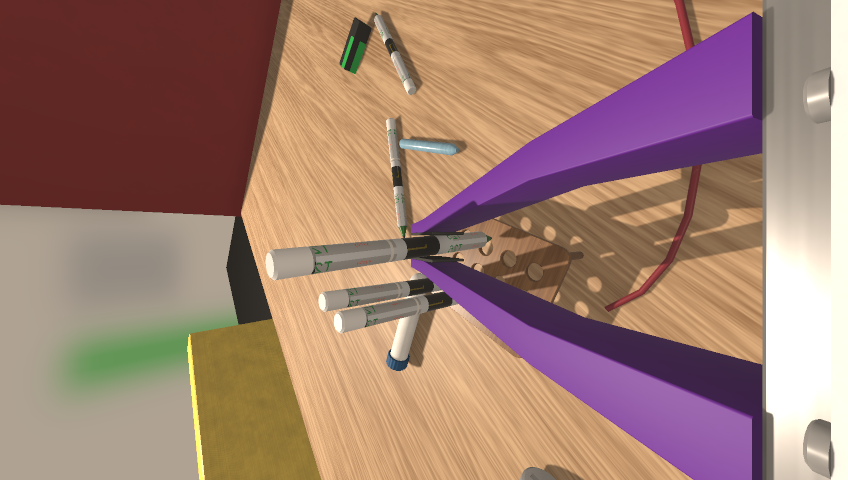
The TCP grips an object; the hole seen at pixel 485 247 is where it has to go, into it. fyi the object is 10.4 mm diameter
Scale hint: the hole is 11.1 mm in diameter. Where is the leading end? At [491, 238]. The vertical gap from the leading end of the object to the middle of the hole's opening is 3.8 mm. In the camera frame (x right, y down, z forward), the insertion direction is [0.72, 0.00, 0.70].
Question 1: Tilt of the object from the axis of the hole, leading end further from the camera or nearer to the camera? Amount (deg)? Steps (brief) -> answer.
If it were straight, the object would be seen about 32° from end-on
It's seen about 32° from end-on
Its rear end leans 32 - 32 = 0°
Answer: 0°

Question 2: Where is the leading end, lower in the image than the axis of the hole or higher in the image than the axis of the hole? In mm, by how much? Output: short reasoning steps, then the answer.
Leading end at [491, 238], hole at [485, 247]
Gap along the axis ≈ 3.8 mm
Pushed straight in, it lands at [494, 238]
Its miss has a component of 9.2 px toward the top of the picture
Scale that way ≈ 1.45 px/mm
Offset = 9.2 / 1.45 = 6.3 mm
Answer: Higher, 6.3 mm

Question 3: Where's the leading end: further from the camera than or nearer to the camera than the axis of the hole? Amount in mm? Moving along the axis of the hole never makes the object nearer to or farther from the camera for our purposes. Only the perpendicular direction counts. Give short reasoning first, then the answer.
Leading end at [491, 238], hole at [485, 247]
Gap along the axis ≈ 3.8 mm
Pushed straight in, it lands at [494, 238]
Its miss has a component of 9.1 px nearer to the camera
Scale that way ≈ 1.25 px/mm
Offset = 9.1 / 1.25 = 7.3 mm
Answer: Nearer, 7.3 mm

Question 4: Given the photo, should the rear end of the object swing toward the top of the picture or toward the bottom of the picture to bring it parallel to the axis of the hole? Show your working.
Leading end at [491, 238]
50 mm back along its center line: [442, 244]
If it were straight, that would be at [441, 237]
The difference has a component of 6.5 px toward the bottom of the picture
At about 1.82 px/mm, that's 6.5 / 1.82 = 3.6 mm
Its rear end leans asin(3.6 / 50) = 4° that way, so its leading end points toward the top of the picture
Answer: Up
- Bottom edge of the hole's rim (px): [485, 255]
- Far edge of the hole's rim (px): [479, 247]
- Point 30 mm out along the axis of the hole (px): [458, 248]
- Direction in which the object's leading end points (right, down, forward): [0.71, -0.07, 0.70]
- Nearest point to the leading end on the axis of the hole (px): [482, 247]
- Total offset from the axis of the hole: 9.6 mm
